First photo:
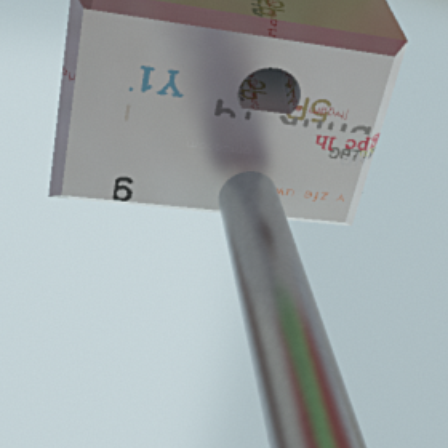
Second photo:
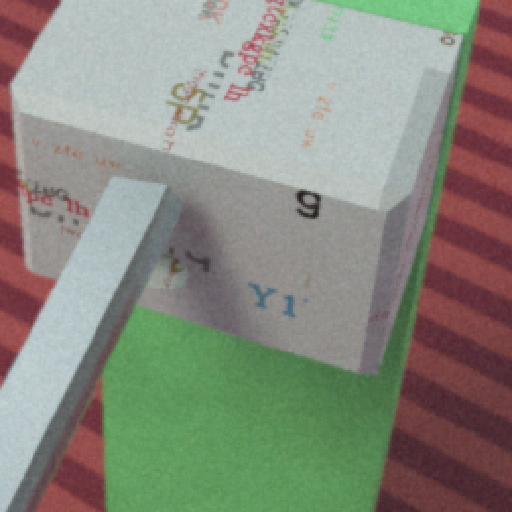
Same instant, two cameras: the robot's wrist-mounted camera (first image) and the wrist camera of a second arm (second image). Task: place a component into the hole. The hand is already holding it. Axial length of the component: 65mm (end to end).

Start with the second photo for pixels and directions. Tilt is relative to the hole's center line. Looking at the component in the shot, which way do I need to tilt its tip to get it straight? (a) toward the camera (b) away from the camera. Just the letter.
b

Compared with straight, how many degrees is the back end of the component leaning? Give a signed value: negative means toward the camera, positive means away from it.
+8°

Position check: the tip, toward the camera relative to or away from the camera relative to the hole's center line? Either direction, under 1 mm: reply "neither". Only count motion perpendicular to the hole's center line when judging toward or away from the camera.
toward

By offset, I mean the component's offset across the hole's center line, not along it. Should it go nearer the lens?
No

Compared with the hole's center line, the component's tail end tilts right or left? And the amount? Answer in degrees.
left, 1°

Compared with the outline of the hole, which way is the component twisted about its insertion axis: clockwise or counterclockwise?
It's twisted counterclockwise.

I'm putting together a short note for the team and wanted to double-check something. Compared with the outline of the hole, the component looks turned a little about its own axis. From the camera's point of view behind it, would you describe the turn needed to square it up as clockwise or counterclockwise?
Clockwise
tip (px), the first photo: (247, 197)
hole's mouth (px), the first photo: (269, 95)
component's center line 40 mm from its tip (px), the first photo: (312, 428)
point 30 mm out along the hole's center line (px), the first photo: (296, 254)
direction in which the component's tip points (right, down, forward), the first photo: [-0.25, -0.34, 0.91]
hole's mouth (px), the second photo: (152, 264)
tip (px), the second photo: (147, 193)
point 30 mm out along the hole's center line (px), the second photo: (42, 500)
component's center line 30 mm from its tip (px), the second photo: (14, 456)
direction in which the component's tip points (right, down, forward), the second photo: [0.44, -0.72, 0.53]
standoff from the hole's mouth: 2.3 mm
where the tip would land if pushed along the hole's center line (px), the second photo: (155, 177)
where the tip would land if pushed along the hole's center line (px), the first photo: (246, 186)

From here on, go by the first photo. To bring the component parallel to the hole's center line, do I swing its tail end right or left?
left
